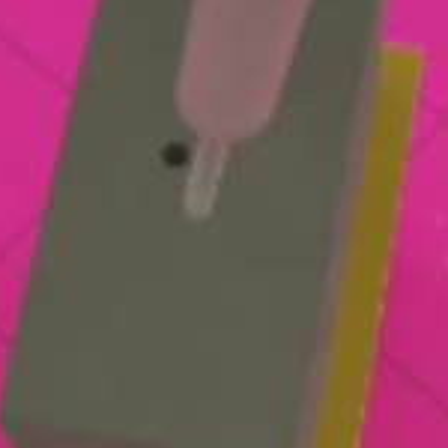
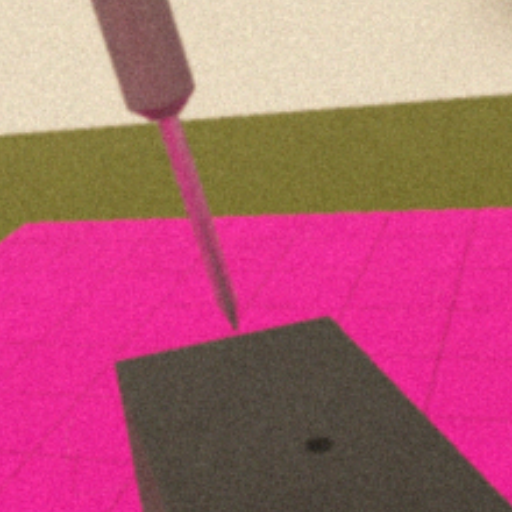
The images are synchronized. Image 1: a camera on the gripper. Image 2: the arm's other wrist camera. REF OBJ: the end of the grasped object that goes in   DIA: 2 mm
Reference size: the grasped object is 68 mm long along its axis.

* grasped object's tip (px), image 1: (193, 220)
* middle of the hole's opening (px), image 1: (175, 154)
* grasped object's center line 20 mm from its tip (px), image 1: (220, 116)
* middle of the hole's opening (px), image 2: (319, 444)
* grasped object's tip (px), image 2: (237, 330)
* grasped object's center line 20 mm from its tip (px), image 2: (171, 130)
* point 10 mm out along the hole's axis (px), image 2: (304, 338)
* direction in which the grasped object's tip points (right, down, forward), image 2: [0.33, 0.91, 0.25]
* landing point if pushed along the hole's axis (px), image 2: (248, 407)
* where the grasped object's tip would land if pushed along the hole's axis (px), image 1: (199, 256)

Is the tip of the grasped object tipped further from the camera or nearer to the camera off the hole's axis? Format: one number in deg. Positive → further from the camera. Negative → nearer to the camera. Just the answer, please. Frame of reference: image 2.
1.9

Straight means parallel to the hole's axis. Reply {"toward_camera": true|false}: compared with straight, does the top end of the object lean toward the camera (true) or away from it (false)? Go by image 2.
{"toward_camera": true}

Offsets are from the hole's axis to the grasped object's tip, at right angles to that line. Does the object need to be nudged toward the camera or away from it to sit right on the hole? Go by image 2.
Toward it

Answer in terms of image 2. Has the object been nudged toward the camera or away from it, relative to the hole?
Away from it

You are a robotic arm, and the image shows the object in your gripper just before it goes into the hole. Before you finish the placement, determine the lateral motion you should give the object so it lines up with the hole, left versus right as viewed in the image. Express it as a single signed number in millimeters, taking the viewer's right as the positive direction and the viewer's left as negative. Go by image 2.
+5.6 mm

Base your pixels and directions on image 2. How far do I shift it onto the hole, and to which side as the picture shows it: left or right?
5.6 mm to the right

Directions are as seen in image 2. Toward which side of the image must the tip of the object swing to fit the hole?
Left

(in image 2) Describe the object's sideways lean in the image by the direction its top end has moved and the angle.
Left, 8.3°

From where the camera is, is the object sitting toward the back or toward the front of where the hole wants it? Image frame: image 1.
front

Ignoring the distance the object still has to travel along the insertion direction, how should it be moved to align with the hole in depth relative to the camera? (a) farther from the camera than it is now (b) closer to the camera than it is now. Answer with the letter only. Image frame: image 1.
a
